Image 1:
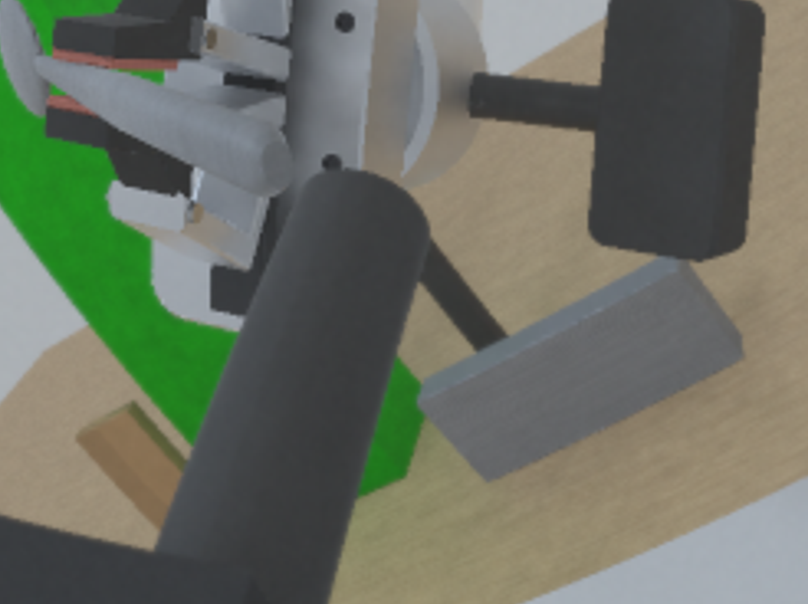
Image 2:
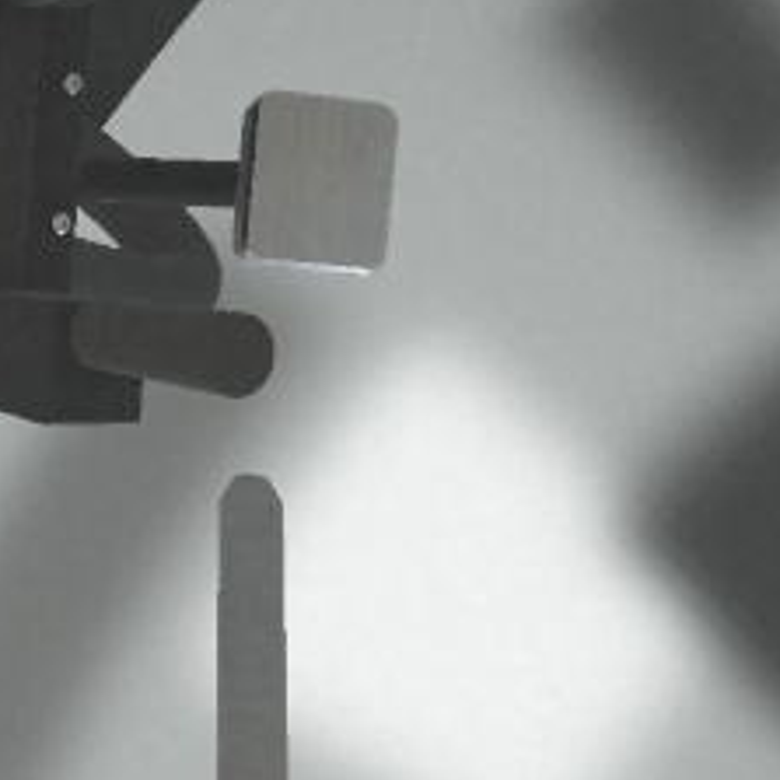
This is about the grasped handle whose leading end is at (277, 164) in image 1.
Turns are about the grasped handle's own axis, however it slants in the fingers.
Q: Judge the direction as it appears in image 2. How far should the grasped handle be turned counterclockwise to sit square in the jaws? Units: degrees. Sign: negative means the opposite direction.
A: 21
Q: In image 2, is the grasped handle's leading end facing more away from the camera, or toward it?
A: away
